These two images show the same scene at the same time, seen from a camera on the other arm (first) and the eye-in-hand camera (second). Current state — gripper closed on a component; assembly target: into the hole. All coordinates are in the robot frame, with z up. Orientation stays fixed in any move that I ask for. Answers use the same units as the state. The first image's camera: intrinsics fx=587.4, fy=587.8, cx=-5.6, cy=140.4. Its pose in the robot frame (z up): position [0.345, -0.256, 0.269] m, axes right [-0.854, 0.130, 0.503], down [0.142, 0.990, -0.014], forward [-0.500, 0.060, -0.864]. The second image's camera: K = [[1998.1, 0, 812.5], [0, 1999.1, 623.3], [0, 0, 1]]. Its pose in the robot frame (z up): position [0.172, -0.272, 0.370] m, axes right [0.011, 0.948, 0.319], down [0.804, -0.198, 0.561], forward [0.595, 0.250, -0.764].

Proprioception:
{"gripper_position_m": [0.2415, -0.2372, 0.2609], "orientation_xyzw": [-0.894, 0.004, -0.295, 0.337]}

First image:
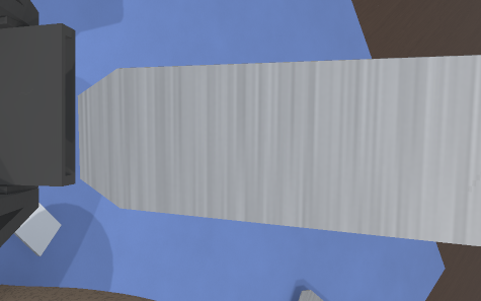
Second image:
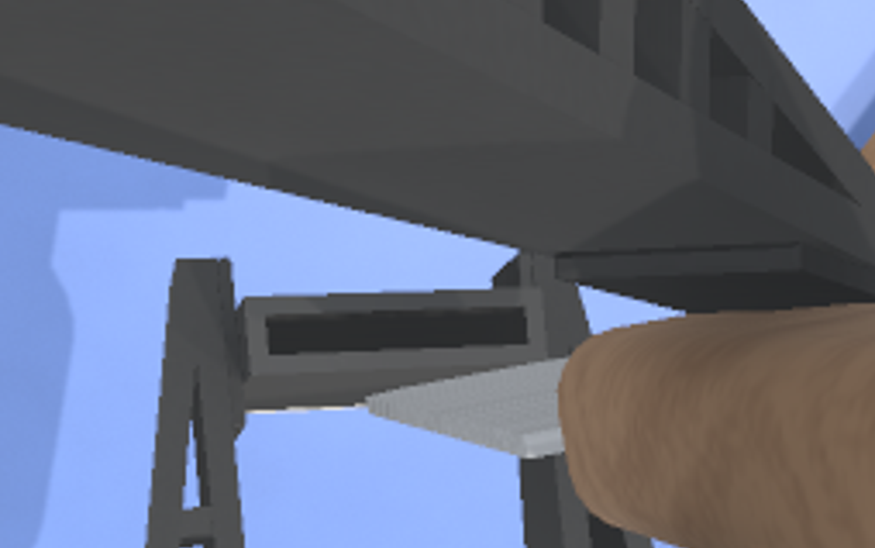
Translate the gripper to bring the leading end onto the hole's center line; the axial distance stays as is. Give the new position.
[0.2357, -0.2427, 0.2577]
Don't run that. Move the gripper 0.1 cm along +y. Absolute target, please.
[0.2415, -0.2362, 0.2609]
